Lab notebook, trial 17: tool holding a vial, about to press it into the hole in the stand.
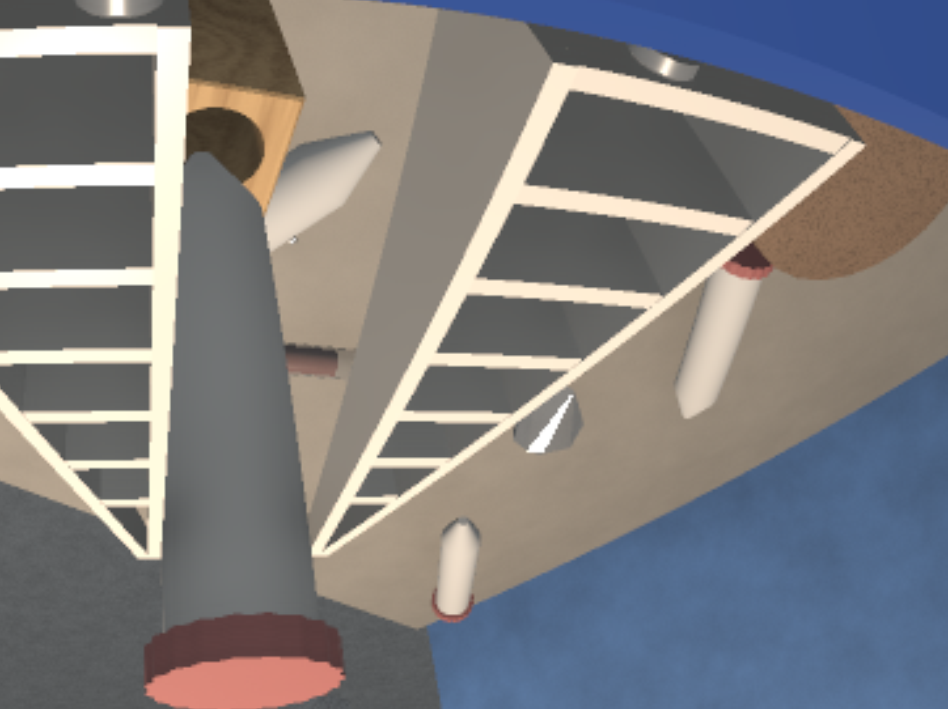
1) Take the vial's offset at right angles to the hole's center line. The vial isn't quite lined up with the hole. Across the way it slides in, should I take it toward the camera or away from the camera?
away
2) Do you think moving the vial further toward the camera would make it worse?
Yes
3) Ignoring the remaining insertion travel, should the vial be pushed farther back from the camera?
Yes.
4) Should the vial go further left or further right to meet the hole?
right
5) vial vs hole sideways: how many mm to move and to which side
3.2 mm, right
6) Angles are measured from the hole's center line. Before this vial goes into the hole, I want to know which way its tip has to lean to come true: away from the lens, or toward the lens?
Away from the lens
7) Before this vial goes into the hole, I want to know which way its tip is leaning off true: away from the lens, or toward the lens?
Toward the lens
